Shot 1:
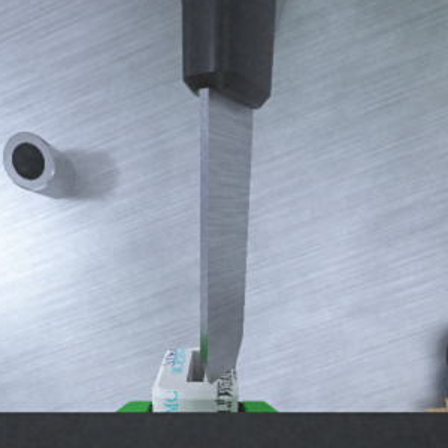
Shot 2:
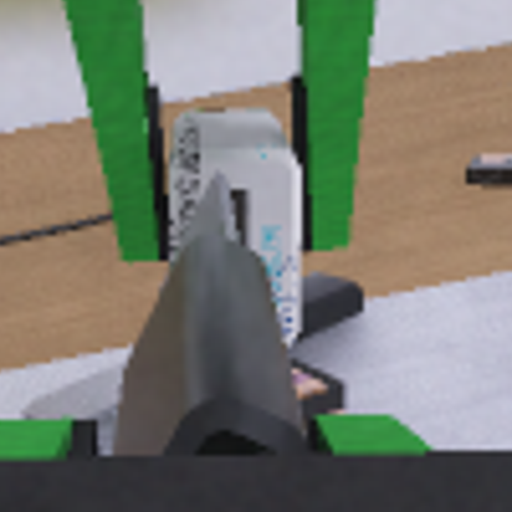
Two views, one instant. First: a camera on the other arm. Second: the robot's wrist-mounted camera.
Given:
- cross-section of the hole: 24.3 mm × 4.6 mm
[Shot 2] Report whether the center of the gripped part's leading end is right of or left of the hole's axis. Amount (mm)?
left, 7.4 mm
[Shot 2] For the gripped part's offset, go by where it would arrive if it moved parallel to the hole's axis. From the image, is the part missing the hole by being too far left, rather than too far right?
Yes
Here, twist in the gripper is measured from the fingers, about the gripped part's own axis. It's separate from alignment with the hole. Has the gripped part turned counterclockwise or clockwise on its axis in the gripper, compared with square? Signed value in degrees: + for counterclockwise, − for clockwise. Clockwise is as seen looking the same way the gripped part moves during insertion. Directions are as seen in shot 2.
-27
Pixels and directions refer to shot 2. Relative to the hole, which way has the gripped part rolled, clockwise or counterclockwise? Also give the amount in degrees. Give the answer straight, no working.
clockwise, 27°
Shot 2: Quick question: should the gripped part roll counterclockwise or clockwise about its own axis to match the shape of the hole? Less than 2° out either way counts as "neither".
counterclockwise
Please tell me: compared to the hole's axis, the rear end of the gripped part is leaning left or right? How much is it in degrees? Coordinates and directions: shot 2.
0°
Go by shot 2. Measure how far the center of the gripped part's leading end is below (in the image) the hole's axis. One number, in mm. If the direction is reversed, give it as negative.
-6.7
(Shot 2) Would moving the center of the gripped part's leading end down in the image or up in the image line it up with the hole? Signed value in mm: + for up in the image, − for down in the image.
-6.7
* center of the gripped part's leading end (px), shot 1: (222,373)
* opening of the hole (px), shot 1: (197,364)
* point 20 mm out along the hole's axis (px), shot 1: (197,295)
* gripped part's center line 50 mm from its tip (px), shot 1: (227,163)
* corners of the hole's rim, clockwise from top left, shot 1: (192,350), (206,350), (203,382), (186,381)
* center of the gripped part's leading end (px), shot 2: (192,222)
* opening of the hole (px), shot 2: (236,261)
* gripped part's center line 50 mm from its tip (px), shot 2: (194,299)
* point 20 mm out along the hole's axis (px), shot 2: (240,290)
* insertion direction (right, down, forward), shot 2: [-0.01, -0.34, 0.94]
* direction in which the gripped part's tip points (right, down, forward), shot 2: [-0.01, -0.34, 0.94]
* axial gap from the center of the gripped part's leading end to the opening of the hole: 0.2 mm
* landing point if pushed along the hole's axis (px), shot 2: (192,222)
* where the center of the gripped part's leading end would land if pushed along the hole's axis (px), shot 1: (222,374)
